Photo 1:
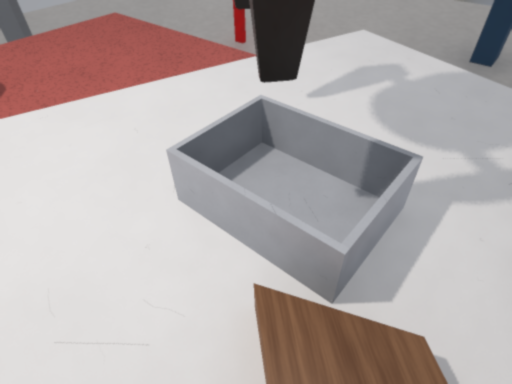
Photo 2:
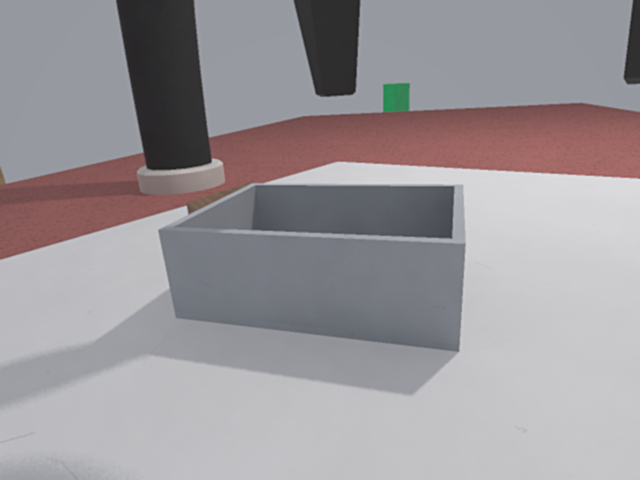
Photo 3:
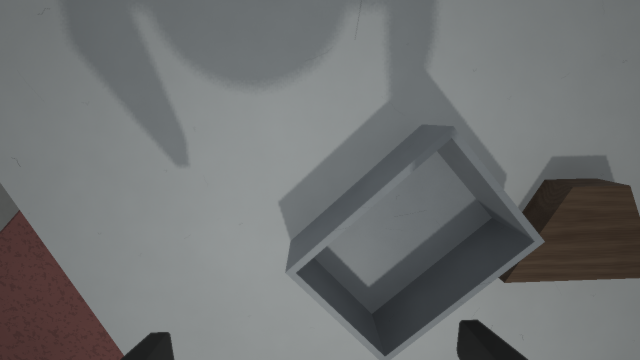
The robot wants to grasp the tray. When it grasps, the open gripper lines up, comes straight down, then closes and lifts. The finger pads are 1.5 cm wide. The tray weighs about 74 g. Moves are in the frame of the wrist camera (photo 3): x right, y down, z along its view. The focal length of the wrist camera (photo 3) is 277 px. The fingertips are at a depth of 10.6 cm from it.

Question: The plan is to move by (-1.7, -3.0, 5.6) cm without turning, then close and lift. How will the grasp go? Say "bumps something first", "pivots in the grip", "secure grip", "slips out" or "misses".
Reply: secure grip
